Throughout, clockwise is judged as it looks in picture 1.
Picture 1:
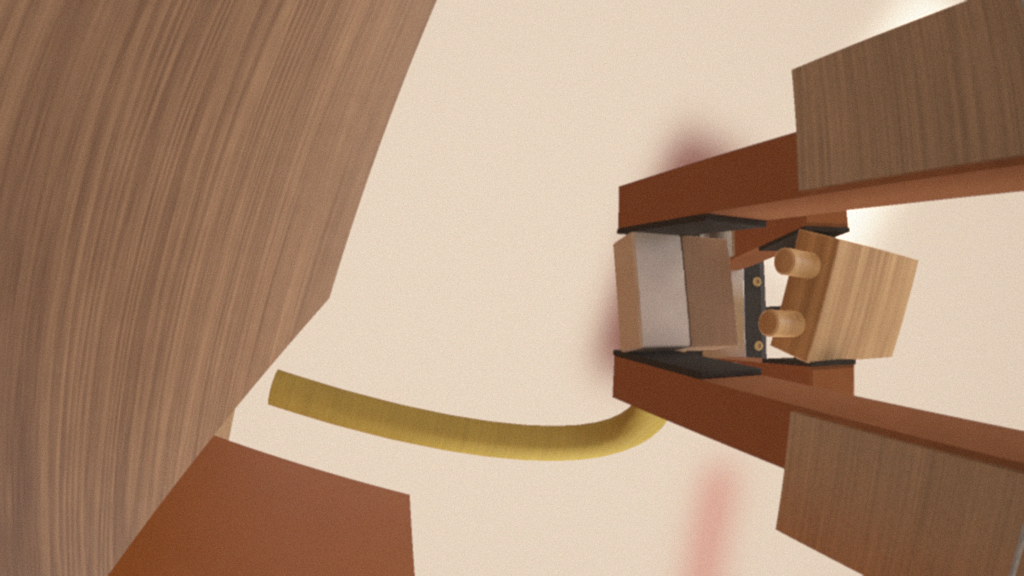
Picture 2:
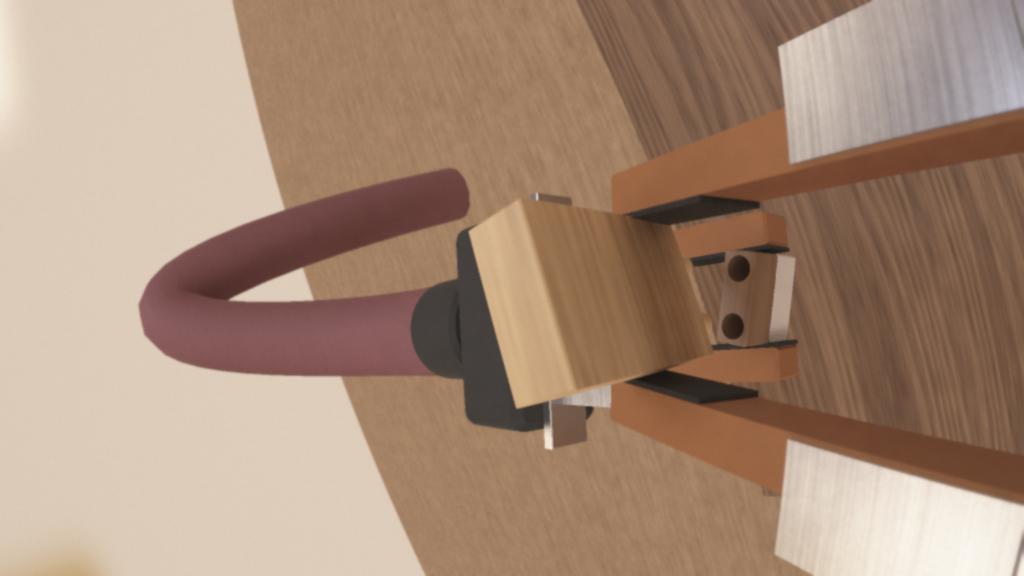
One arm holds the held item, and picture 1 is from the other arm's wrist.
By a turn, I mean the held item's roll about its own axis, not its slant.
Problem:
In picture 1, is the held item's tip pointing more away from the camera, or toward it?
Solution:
Toward
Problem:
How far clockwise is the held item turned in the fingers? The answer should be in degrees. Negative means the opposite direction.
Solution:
20
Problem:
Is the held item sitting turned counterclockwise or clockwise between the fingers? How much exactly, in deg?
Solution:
Clockwise, 20°
